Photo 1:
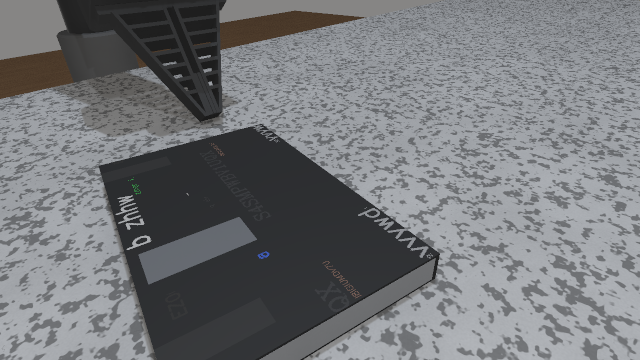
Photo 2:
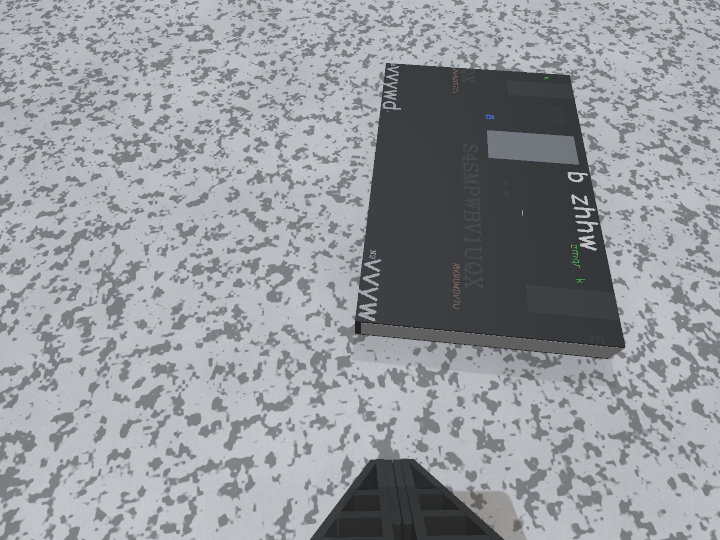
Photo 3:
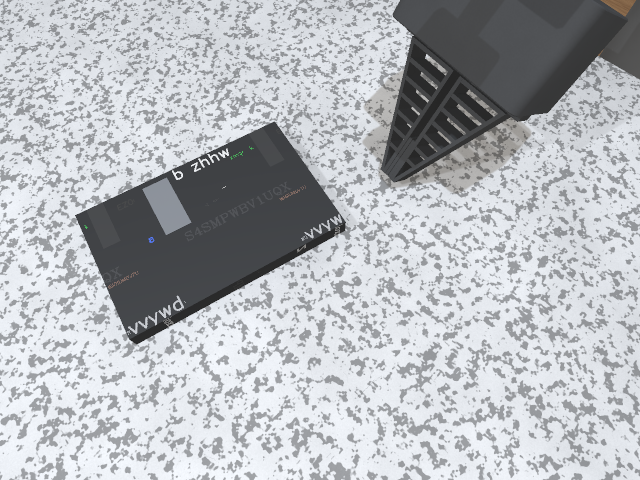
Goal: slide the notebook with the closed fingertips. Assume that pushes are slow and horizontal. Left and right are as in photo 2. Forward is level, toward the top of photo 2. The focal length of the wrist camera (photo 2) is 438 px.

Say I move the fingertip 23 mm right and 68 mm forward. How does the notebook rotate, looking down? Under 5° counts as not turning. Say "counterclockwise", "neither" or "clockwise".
neither

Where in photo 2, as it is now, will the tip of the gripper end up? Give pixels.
[446, 287]

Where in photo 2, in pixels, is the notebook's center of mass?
[478, 185]
